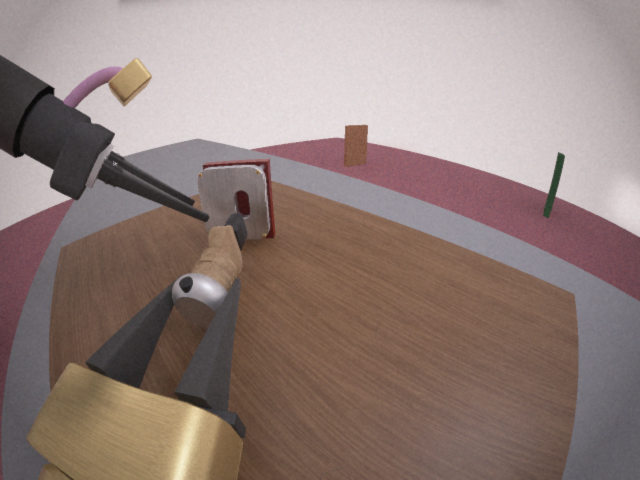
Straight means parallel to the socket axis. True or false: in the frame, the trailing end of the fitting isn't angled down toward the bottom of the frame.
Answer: False
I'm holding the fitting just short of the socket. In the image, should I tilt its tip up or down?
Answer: Down
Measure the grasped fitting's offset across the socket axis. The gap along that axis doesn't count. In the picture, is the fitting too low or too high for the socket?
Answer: It's too low in the picture.
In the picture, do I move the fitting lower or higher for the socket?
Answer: Move it higher in the picture.
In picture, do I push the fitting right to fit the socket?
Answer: No
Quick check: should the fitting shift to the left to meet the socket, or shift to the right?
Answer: It should shift to the left.
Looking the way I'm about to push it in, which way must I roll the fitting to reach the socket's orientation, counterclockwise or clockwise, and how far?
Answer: Clockwise, 4.7°.
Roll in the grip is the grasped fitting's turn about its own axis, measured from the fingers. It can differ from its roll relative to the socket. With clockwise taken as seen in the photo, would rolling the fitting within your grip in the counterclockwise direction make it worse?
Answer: Yes
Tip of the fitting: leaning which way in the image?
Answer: Right
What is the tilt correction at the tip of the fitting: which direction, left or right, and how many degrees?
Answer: Left, 2.2°
